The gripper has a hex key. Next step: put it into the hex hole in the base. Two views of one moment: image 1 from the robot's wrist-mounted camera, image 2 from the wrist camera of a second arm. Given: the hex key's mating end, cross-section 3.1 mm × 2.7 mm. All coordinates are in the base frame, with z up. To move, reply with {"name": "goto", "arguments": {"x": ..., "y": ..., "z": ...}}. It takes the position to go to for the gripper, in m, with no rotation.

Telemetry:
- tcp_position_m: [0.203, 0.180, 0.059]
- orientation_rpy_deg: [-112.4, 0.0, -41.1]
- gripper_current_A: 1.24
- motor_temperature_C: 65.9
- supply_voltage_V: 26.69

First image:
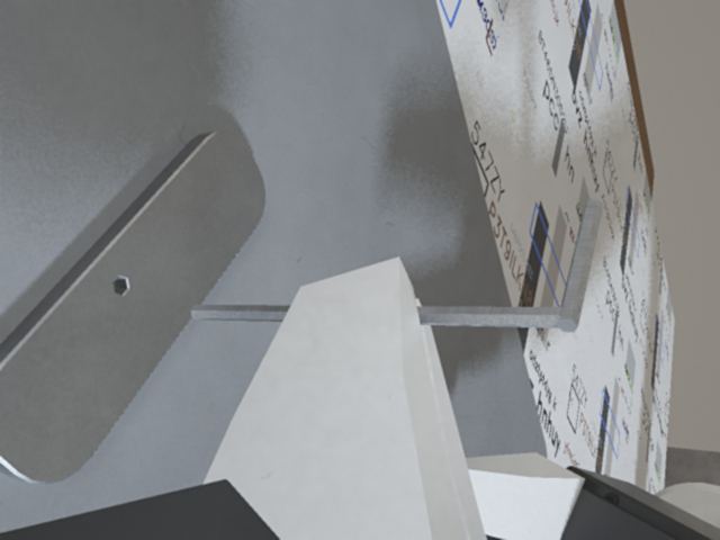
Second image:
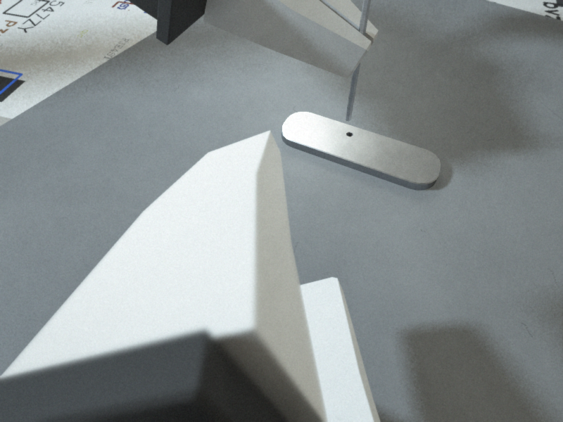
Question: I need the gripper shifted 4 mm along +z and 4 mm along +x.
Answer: {"name": "goto", "arguments": {"x": 0.207, "y": 0.180, "z": 0.063}}
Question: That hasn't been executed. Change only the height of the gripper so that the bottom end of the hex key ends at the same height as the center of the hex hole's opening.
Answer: {"name": "goto", "arguments": {"x": 0.203, "y": 0.180, "z": 0.043}}
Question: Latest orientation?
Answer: [-112.4, 0.0, -41.1]
